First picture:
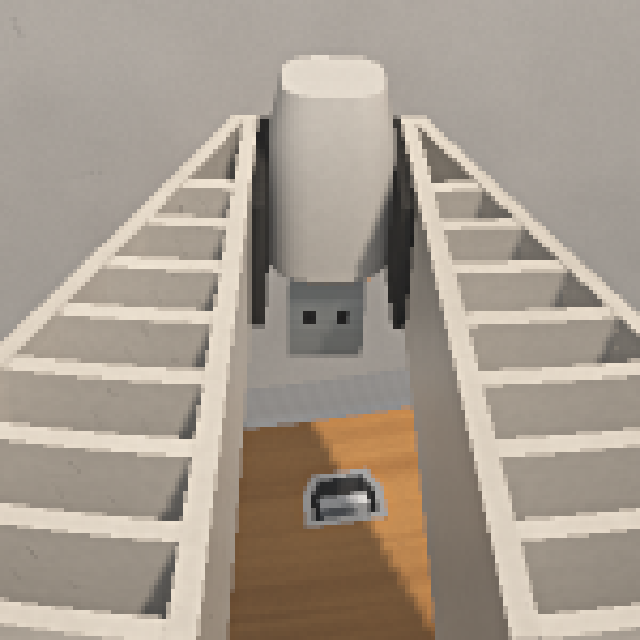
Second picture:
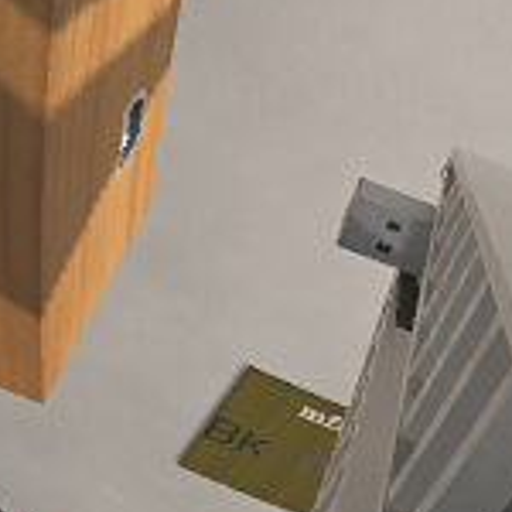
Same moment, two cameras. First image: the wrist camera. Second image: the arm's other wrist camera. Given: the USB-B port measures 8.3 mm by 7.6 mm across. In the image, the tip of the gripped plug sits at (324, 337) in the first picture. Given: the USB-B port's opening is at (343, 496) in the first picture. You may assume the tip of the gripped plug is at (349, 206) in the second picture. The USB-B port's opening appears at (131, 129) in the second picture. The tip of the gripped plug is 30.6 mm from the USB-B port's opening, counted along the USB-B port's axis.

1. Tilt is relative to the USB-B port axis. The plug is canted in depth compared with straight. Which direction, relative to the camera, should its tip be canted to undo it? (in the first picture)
Toward the camera

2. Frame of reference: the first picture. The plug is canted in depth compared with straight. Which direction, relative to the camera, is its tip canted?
Away from the camera

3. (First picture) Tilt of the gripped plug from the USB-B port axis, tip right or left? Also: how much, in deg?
7° left

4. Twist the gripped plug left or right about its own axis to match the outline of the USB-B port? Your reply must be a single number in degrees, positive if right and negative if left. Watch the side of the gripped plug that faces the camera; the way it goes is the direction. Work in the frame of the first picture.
+5

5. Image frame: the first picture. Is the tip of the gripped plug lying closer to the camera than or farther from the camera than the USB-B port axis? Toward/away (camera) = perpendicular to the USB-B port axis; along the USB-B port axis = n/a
Closer
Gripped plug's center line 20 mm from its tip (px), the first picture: (329, 190)
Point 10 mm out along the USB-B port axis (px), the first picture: (336, 444)
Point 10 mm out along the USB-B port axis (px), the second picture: (201, 150)
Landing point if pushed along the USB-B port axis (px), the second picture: (122, 141)
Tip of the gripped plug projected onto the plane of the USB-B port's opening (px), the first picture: (345, 515)
